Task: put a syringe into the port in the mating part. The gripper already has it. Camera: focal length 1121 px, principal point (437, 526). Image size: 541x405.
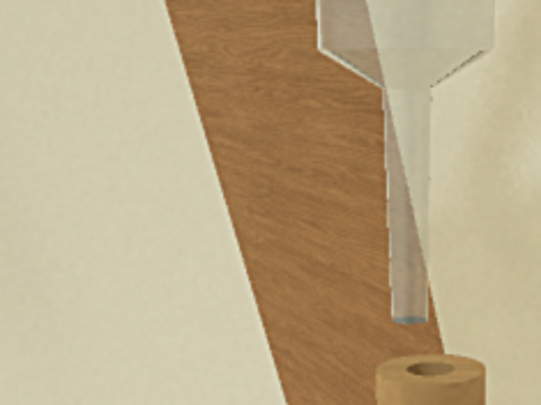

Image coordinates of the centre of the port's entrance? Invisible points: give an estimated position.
(430, 368)
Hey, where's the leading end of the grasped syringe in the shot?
(410, 320)
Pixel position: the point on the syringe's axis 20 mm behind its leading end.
(407, 83)
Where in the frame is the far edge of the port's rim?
(430, 362)
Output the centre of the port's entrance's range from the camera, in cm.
10.5 cm
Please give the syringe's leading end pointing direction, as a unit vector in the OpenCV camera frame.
[0.00, 0.92, 0.38]
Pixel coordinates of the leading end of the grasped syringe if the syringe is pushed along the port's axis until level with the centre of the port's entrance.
(411, 369)
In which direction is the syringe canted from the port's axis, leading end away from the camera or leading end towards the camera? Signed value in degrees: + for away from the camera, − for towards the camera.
-2
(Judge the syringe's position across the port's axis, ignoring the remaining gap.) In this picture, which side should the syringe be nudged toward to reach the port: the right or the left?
It should be nudged toward the right.
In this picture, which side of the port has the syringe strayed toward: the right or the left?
It has strayed toward the left.
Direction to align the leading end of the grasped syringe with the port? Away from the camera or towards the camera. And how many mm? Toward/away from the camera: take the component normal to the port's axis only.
0 mm
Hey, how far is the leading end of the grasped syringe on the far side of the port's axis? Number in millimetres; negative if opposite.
0
